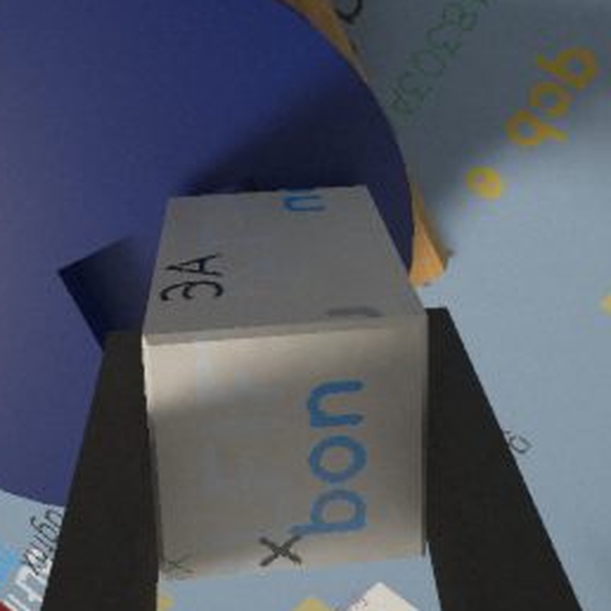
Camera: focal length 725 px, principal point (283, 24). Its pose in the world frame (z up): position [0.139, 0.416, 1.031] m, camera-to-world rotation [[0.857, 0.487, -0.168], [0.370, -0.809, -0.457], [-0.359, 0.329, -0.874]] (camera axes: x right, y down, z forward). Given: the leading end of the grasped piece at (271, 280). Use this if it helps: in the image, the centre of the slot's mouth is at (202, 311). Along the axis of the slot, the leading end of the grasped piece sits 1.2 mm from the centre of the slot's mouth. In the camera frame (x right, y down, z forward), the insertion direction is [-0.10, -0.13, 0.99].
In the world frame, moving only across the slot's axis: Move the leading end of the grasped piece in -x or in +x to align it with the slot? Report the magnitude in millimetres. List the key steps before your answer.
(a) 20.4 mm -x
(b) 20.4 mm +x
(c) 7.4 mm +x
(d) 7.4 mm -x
Move right ≈ -12.6 mm, along [0.80, 0.38, -0.46]
Move away from the camera ≈ 5.4 mm, along [0.50, -0.84, 0.19]
x: -12.6 × 0.8 + 5.4 × 0.5 = -7.4 mm
=> d
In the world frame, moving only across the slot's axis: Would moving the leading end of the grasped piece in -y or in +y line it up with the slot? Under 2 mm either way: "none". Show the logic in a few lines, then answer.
Move right ≈ -12.6 mm, along [0.80, 0.38, -0.46]
Move away from the camera ≈ 5.4 mm, along [0.50, -0.84, 0.19]
y: -12.6 × 0.38 + 5.4 × -0.84 = -9.3 mm
=> -y
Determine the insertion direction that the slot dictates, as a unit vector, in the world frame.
[-0.31, -0.38, -0.87]
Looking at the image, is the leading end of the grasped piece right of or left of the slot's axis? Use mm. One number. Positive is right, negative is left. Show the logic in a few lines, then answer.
Leading end at (271, 280), slot at (202, 311)
Gap along the axis ≈ 1.2 mm
Pushed straight in, it lands at (270, 277)
Its miss has a component of 70.5 px right
Scale that way ≈ 5.59 px/mm
Offset = 70.5 / 5.59 = 12.6 mm
=> 12.6
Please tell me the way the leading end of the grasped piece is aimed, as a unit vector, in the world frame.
[-0.31, -0.34, -0.89]
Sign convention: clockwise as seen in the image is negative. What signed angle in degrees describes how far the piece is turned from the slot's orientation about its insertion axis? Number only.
-23
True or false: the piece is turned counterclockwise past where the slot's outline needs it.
False
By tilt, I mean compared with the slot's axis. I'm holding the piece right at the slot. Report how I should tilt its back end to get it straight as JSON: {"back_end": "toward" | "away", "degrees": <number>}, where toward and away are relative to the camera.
{"back_end": "toward", "degrees": 2}
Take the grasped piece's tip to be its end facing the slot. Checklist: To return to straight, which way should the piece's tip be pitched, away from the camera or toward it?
The tip should be pitched 2° away from the camera.
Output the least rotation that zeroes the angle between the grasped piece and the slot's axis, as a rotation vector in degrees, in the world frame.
[-3, 0, 1]
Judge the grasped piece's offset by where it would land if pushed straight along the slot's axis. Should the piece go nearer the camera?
No
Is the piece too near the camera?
Yes
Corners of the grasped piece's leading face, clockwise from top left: (174, 200), (360, 188), (362, 355), (185, 369)
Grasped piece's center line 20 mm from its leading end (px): (279, 349)
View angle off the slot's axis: 29°
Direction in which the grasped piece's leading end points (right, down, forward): [-0.08, -0.17, 0.98]
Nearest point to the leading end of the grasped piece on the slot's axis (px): (202, 315)
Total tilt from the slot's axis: 3°
